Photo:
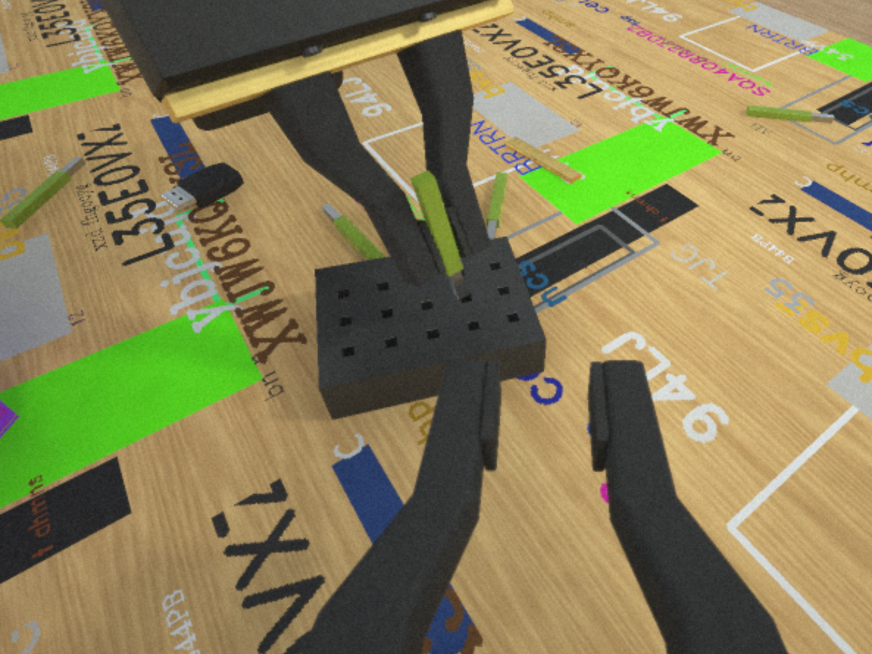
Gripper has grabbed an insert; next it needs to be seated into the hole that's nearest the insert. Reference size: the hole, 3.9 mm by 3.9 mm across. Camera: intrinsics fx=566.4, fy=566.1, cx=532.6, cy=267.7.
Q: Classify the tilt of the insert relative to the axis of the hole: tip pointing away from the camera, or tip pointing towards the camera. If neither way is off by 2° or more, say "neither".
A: neither

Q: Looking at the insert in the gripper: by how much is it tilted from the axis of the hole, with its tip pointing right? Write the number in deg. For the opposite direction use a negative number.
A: 9

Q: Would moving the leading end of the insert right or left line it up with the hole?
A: Right

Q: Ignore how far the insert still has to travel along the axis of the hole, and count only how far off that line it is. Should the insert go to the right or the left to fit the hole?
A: It should go to the right.

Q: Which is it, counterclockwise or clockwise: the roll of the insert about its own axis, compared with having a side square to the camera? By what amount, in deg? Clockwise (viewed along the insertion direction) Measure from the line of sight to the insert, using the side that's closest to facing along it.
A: Can't tell exactly from this view: somewhere between 17° clockwise and 26° counterclockwise. A closer look or another angle would help.

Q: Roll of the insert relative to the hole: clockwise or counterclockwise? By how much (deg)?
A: Hard to tell from this view: somewhere between 7° counterclockwise and 50° counterclockwise. I'd look again from closer, or from another side.

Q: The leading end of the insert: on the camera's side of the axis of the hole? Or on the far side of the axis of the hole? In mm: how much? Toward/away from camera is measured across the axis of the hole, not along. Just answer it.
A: 3.1 mm to the far side

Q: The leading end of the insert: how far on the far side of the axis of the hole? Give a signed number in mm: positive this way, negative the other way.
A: 3.1

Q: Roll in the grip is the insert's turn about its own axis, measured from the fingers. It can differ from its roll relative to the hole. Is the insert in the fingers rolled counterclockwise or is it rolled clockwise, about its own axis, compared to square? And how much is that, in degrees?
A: Unclear from this view: somewhere between 33° clockwise and 10° counterclockwise. I'd look again from closer, or from another side.

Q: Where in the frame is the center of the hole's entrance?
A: (473, 325)

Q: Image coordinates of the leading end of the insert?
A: (461, 294)

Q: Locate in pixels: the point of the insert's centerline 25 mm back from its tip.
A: (444, 243)

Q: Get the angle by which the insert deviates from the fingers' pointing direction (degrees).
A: 27

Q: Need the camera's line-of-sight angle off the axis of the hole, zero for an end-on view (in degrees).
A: 39

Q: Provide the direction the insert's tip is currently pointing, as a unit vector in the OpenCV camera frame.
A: [0.12, 0.67, 0.74]

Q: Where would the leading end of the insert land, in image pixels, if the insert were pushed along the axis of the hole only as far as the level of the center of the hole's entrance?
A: (463, 319)

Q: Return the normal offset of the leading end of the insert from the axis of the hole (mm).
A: 4.7
